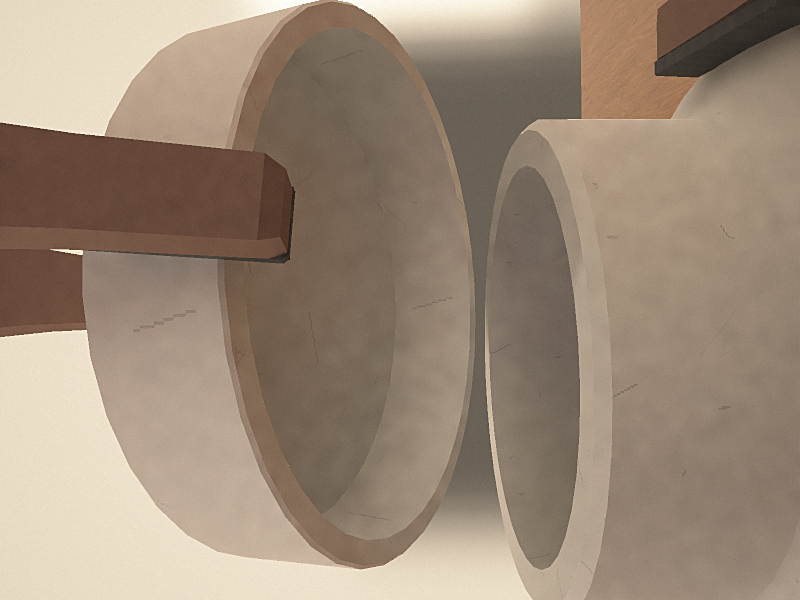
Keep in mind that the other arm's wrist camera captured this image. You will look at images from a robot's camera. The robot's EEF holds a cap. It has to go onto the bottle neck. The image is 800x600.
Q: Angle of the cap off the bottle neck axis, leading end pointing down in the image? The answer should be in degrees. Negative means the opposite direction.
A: -1
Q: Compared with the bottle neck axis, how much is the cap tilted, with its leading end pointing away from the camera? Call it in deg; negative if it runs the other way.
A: -27
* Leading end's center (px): (390, 283)
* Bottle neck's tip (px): (522, 363)
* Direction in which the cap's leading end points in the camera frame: [0.91, -0.06, -0.41]
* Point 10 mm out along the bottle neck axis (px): (417, 365)
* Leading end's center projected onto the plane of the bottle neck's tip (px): (523, 281)
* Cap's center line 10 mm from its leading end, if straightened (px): (282, 284)
